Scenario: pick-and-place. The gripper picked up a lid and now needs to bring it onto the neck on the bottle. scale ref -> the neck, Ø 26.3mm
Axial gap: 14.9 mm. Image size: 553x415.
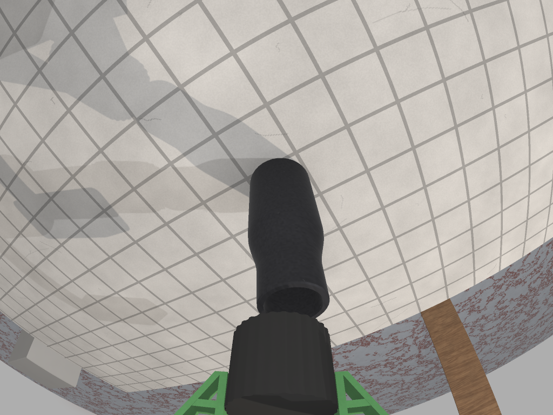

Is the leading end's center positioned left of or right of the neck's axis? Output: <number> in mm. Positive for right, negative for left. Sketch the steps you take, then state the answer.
Leading end at (281, 340), neck at (293, 306)
Gap along the axis ≈ 14.9 mm
Pushed straight on, it lands at (278, 303)
Its miss has a component of 14.5 px left
Scale that way ≈ 2.82 px/mm
Offset = 14.5 / 2.82 = 5.1 mm
So: -5.1
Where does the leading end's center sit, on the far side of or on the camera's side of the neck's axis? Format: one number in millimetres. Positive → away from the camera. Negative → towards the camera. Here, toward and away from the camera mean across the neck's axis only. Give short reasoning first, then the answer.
Leading end at (281, 340), neck at (293, 306)
Gap along the axis ≈ 14.9 mm
Pushed straight on, it lands at (278, 303)
Its miss has a component of 3.6 px towards the camera
Scale that way ≈ 1.62 px/mm
Offset = 3.6 / 1.62 = 2.2 mm
So: -2.2
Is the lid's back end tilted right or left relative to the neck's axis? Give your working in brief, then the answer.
Leading end at (281, 340)
20 mm back along its center line: (281, 396)
If it were straight, that would be at (285, 397)
The difference has a component of 4.3 px left
At about 3.54 px/mm, that's 4.3 / 3.54 = 1.2 mm
Its back end leans asin(1.2 / 20) = 3° that way, so its leading end points right
So: left
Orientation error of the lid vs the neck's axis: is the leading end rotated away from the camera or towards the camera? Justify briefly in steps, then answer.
If it were straight, the lid would be seen about 61° from end-on
It's seen about 57° from end-on
Its back end leans 61 - 57 = 4° towards the camera, so its leading end points away from the camera
So: away
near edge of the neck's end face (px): (292, 283)
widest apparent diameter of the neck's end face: 70 px
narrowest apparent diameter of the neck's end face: 40 px
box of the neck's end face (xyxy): [258, 283, 328, 324]
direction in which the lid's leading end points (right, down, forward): [0.00, -0.52, 0.85]
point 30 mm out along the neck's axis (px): (302, 383)
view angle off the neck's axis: 55°
